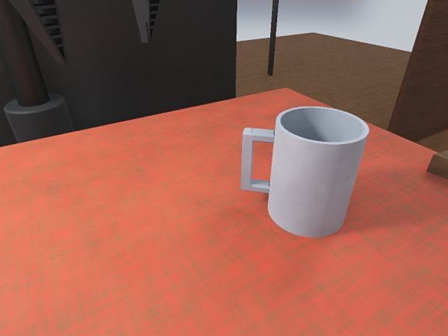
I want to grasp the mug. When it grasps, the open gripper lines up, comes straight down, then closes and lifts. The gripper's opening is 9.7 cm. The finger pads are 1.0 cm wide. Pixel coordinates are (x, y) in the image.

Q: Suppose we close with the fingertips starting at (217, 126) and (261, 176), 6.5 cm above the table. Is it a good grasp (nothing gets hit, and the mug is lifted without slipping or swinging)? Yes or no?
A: No
